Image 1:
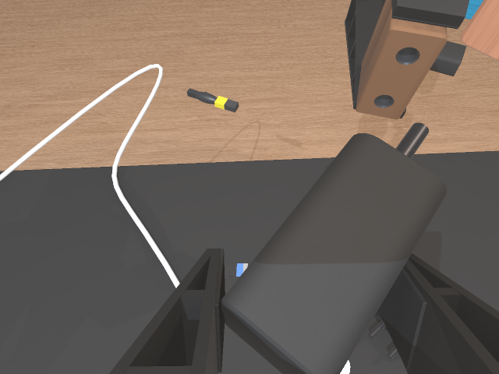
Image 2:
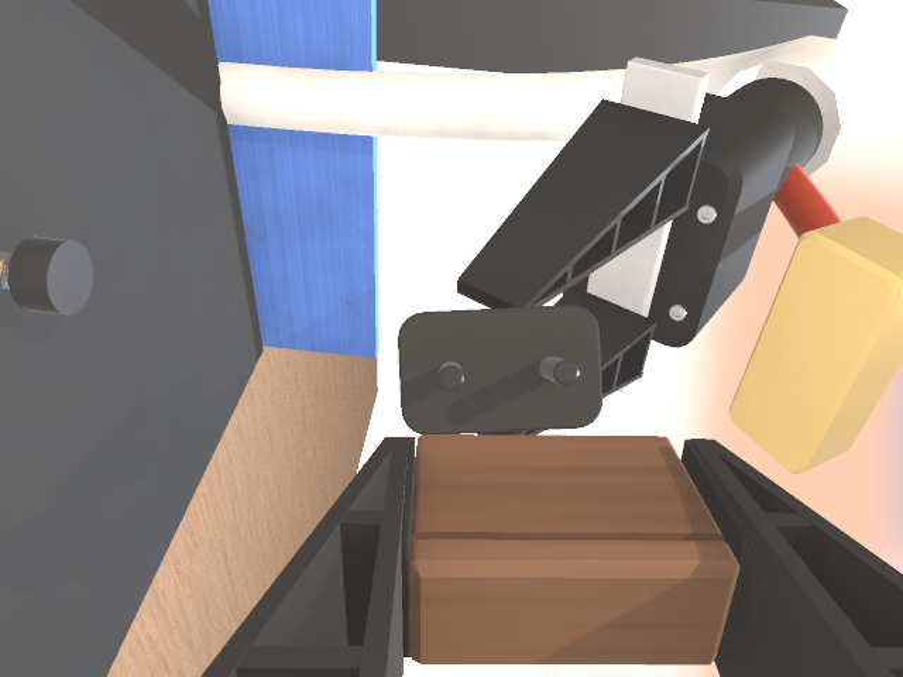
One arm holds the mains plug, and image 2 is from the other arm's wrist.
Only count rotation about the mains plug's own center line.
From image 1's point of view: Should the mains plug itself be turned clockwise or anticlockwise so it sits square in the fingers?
Anticlockwise
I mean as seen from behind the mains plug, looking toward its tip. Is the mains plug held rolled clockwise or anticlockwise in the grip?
Clockwise
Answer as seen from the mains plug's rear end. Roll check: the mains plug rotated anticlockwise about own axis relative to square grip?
No
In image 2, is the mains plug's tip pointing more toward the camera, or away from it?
Toward
